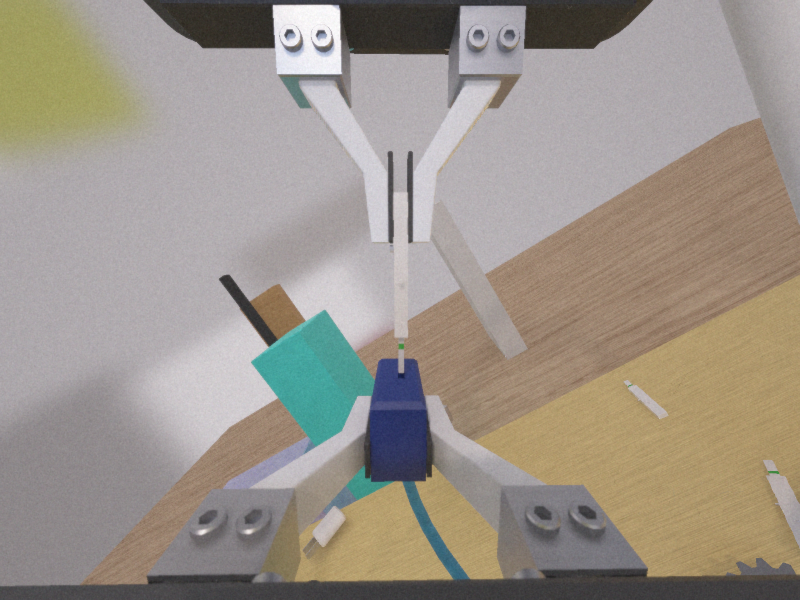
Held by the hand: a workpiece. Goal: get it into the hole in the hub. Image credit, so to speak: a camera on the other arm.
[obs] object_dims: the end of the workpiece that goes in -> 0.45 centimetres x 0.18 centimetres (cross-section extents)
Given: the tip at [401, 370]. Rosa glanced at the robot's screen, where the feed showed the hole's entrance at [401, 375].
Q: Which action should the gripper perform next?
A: It's lined up and straight, so slide it straight in.

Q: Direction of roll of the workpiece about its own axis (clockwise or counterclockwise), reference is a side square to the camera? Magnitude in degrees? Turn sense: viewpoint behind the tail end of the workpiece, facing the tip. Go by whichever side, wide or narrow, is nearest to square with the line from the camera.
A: Hard to tell from this view: somewhere between 7° clockwise and 29° counterclockwise. A closer look or another angle would help.

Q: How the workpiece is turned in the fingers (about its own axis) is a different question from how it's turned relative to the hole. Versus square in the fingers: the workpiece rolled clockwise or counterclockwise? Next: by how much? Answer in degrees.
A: Can't tell exactly from this view: somewhere between 29° clockwise and 6° counterclockwise. I'd look again from closer, or from another side.

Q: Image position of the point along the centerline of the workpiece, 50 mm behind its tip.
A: [400, 217]

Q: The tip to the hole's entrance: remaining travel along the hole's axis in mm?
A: 1.7 mm

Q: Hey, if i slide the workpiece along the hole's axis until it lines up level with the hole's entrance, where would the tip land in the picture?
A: [401, 375]

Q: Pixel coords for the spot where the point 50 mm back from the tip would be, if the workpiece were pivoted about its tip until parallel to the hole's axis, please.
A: [400, 217]
